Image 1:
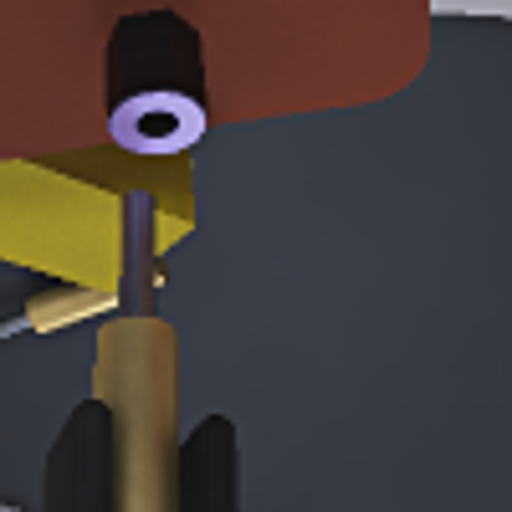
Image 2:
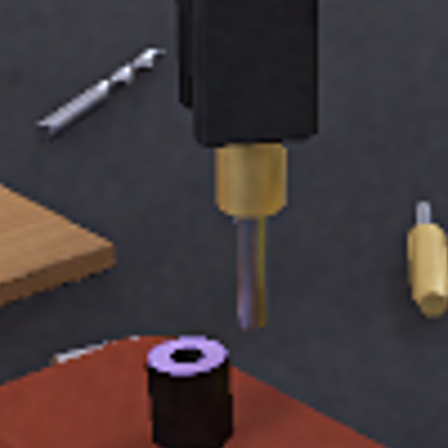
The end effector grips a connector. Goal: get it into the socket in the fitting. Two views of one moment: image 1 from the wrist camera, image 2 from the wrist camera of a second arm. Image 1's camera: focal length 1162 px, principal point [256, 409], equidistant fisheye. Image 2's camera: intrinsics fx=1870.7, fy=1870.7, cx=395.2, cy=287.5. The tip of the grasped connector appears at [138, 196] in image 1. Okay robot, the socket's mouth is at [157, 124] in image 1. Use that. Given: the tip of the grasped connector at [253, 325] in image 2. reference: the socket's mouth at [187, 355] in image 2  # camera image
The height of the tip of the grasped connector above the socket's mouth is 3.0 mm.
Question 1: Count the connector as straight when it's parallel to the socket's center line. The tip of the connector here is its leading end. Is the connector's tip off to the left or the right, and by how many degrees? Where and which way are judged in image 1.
The right, 3.0°

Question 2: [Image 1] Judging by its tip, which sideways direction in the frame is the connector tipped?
Right

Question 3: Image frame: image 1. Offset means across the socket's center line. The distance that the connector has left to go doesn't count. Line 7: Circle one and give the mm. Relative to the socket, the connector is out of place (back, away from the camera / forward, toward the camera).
Back, away from the camera, 9 mm

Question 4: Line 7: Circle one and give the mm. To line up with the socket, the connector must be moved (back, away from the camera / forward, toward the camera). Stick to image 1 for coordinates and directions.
Forward, toward the camera, 9 mm
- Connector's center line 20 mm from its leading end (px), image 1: [137, 353]

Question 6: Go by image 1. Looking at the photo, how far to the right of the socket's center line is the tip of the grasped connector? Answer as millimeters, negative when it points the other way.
-3

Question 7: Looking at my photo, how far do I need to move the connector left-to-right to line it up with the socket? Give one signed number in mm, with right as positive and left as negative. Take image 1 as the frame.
+3 mm
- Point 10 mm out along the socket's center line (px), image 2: [182, 288]
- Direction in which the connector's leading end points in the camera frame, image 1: [-0.04, -0.90, 0.42]
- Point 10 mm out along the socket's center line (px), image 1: [162, 198]
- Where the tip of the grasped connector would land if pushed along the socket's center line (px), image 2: [254, 345]
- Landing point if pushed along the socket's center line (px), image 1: [137, 175]
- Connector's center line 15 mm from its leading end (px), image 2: [251, 224]

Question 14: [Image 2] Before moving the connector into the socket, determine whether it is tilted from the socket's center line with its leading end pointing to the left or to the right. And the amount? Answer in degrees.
2.0° left
